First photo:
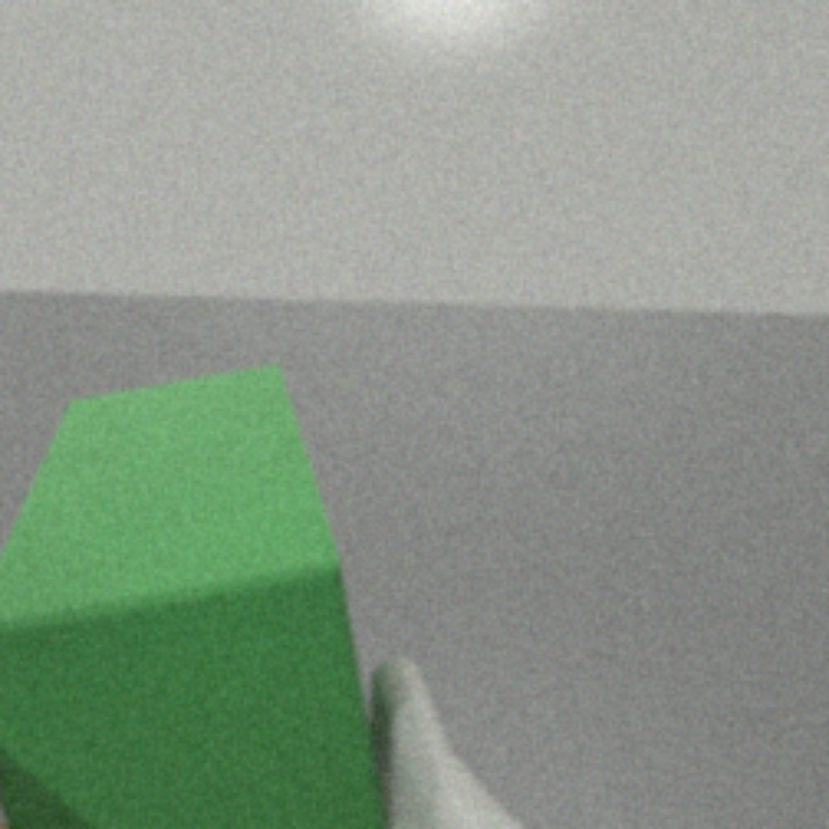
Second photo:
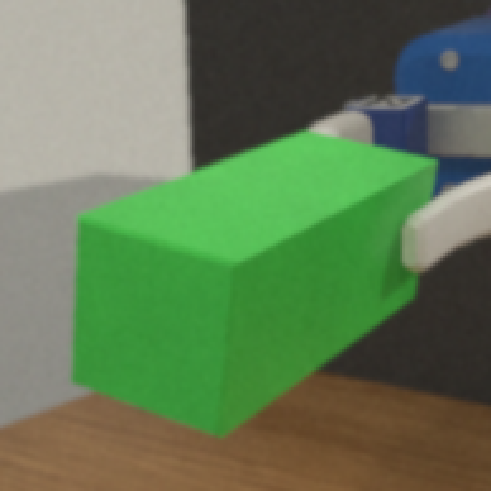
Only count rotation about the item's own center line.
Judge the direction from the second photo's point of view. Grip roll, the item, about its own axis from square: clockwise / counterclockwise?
clockwise

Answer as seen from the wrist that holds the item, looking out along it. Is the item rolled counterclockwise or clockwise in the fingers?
counterclockwise

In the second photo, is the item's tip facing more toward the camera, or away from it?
toward

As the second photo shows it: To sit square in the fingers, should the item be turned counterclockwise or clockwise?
counterclockwise
